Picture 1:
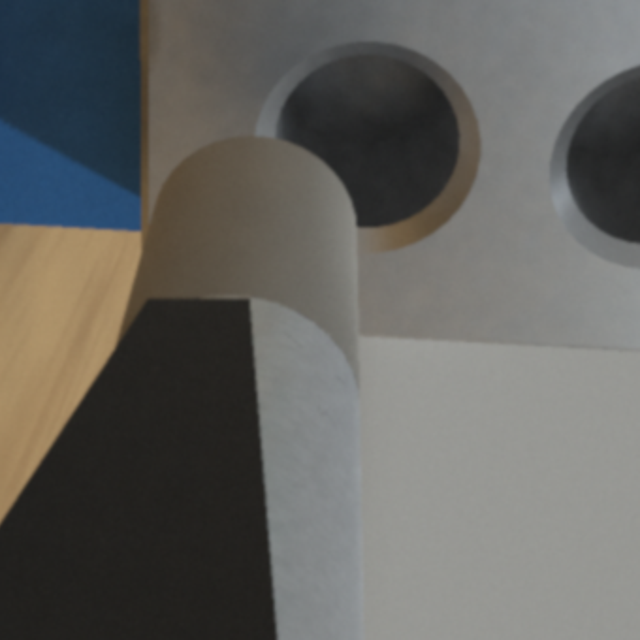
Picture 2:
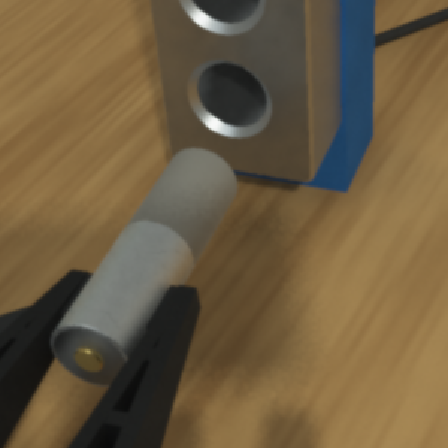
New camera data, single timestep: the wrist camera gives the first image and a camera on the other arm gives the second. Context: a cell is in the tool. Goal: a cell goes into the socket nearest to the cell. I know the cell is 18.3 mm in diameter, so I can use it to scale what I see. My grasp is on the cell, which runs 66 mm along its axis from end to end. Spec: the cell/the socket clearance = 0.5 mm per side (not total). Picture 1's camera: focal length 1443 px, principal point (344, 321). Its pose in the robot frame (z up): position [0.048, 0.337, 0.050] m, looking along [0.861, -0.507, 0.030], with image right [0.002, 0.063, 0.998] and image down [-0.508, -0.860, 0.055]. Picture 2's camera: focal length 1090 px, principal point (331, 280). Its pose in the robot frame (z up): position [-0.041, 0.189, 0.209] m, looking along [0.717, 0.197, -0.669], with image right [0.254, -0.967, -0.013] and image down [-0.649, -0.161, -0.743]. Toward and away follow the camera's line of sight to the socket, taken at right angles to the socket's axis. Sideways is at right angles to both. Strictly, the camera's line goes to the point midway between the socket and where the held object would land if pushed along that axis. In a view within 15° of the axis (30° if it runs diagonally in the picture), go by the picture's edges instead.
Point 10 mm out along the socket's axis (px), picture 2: (215, 120)
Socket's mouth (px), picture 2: (229, 99)
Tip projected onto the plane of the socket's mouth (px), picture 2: (232, 133)
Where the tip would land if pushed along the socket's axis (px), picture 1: (265, 144)
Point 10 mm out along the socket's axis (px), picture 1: (368, 190)
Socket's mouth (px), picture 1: (367, 151)
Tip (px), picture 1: (254, 229)

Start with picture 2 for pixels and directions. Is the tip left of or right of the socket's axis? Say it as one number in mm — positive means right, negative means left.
5.3

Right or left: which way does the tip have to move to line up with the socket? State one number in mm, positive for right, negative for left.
-5.3
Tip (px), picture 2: (204, 177)
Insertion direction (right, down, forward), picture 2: [0.28, -0.64, 0.71]
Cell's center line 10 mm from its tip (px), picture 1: (248, 280)

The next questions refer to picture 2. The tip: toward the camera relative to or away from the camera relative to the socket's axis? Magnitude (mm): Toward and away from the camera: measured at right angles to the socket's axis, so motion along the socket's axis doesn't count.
9.0 mm away

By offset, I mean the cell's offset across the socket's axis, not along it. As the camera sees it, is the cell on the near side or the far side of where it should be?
the far side
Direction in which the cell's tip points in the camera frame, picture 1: [0.00, -0.48, 0.88]
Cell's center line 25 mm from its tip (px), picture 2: (165, 239)

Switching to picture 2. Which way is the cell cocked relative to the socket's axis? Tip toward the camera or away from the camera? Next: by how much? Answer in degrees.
0°
